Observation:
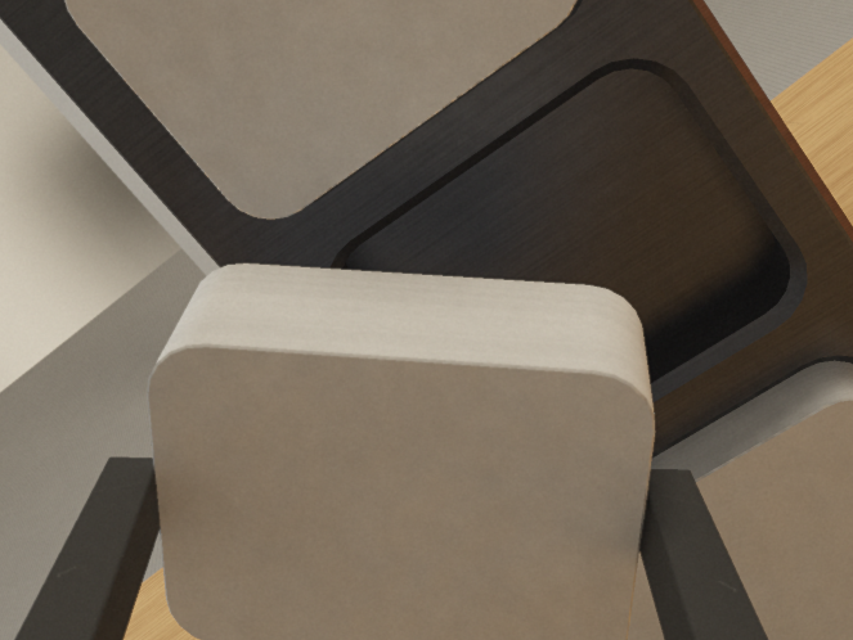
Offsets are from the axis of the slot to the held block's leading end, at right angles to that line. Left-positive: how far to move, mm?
-23 mm
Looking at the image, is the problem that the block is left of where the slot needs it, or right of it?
It's left of it.
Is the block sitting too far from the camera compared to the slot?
Yes
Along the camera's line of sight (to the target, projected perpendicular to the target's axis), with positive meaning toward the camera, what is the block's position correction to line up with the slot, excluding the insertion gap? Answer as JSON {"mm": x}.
{"mm": 6}
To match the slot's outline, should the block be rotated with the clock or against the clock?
against
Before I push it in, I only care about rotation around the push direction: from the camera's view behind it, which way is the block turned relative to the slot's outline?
Clockwise
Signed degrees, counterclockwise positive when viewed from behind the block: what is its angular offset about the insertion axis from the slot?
-38
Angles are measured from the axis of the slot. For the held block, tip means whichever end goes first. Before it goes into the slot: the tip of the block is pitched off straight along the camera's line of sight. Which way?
Toward the lens
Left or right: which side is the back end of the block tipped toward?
Left
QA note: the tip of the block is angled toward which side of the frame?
Right
